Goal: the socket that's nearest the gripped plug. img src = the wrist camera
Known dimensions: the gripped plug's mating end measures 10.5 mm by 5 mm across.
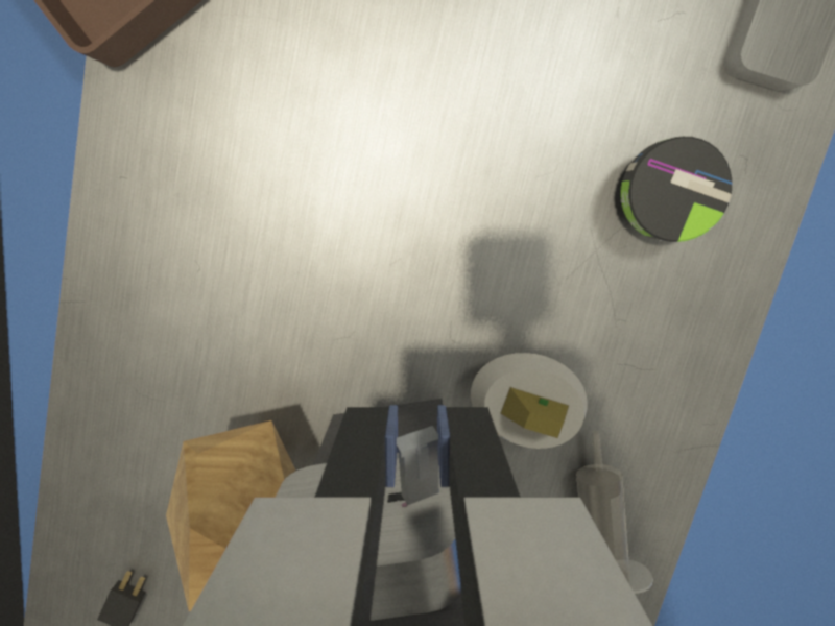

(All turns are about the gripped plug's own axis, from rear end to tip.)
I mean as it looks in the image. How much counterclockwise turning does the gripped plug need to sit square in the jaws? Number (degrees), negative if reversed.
-24
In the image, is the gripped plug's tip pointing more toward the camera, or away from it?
Away
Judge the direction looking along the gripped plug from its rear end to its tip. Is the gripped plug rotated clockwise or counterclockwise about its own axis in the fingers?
Counterclockwise
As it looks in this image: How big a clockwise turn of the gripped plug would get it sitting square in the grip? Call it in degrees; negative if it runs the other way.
24
